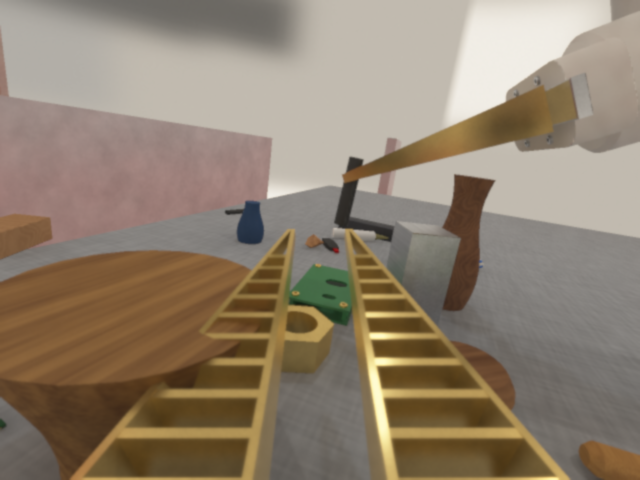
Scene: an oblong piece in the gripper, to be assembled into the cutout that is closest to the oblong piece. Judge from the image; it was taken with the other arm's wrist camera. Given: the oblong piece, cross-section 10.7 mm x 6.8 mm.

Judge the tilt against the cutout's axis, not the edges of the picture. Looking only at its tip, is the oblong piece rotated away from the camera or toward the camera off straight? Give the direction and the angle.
Toward the camera, 3°

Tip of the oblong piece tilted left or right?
Left

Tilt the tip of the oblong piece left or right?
Right
